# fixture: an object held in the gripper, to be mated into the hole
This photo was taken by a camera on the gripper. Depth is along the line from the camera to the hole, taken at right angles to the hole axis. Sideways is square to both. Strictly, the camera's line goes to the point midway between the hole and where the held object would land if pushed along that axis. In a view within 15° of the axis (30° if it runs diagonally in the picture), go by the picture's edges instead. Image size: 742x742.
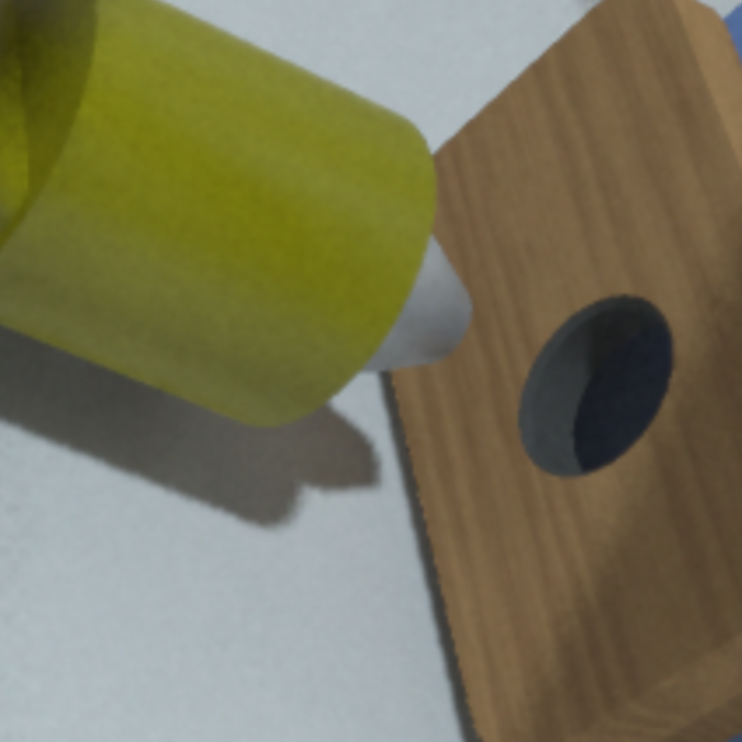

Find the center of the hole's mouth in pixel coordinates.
[593, 386]
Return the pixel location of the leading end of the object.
[441, 325]
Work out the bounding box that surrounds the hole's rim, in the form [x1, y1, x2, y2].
[525, 303, 666, 469]
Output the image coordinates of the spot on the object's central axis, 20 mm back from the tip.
[223, 228]
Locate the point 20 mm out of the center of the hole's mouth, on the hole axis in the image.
[384, 292]
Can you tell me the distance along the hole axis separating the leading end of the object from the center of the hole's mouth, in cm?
1.05
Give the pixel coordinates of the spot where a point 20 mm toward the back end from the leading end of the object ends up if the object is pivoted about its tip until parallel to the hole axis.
[227, 229]
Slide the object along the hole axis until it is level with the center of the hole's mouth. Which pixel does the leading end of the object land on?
[547, 372]
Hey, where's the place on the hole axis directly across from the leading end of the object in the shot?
[485, 337]
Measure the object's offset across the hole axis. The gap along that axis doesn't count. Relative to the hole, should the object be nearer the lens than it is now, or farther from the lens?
Nearer
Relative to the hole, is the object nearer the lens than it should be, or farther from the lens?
Farther
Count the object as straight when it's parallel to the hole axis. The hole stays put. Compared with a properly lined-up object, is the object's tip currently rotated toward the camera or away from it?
The tip is rotated 2° toward the camera.
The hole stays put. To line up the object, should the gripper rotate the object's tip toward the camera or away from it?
Rotate the tip 2° away from the camera.
